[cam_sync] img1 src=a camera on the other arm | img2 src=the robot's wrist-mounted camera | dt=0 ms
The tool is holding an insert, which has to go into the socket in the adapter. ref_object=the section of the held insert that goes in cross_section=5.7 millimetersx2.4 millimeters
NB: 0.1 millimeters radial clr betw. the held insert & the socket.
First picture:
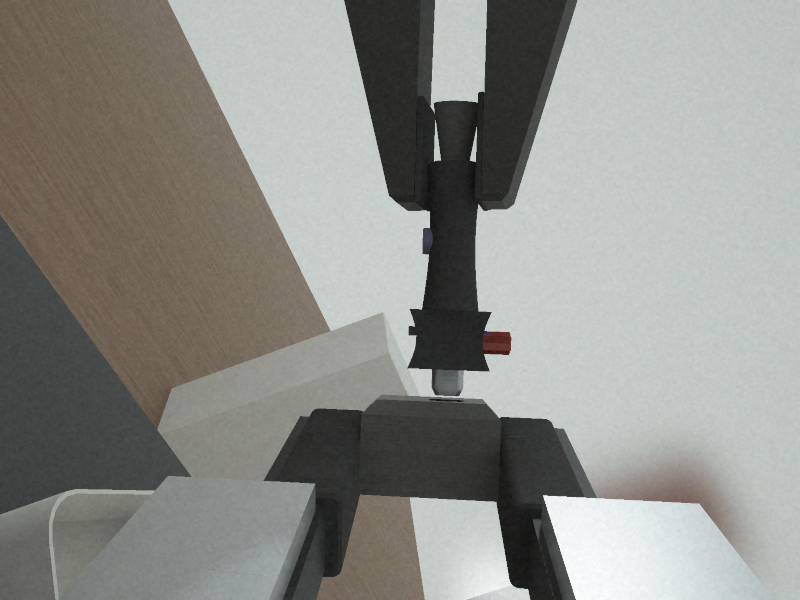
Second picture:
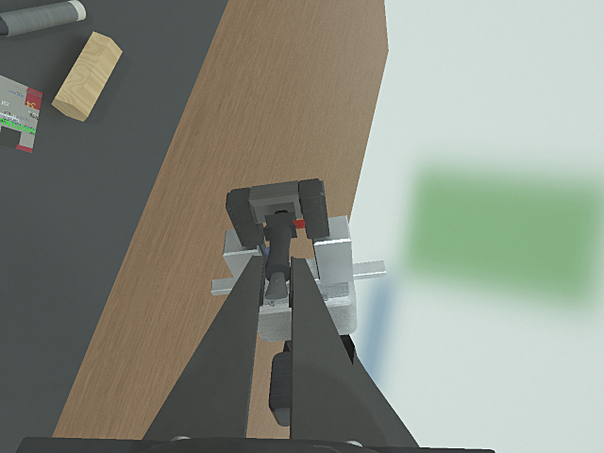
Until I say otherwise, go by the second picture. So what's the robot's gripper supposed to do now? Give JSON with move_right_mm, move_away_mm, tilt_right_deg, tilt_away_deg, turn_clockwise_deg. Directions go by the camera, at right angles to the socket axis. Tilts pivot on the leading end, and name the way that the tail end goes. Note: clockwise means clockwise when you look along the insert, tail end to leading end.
{"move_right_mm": 0.0, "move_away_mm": 0.0, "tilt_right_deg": 0, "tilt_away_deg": 0, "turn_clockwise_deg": 0}
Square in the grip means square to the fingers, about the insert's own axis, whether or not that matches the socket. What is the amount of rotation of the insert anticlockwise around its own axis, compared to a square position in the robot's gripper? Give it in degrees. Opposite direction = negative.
13
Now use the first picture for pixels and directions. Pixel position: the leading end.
[447, 395]
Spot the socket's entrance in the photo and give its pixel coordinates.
[446, 400]
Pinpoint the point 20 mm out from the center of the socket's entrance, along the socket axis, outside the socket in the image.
[450, 289]
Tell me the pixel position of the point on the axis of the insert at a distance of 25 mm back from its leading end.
[451, 257]
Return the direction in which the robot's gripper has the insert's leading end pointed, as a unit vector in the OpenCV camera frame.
[-0.04, 1.00, -0.05]
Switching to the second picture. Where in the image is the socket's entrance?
[281, 213]
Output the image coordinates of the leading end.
[281, 214]
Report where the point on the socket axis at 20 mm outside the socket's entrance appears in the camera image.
[279, 238]
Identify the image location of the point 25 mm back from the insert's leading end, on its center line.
[279, 247]
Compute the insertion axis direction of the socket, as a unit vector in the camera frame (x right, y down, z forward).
[-0.01, -0.58, 0.81]
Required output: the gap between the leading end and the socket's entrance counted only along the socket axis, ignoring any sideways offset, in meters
0.0009
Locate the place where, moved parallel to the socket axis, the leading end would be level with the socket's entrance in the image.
[281, 213]
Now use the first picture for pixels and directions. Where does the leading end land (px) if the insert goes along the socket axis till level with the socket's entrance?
[446, 400]
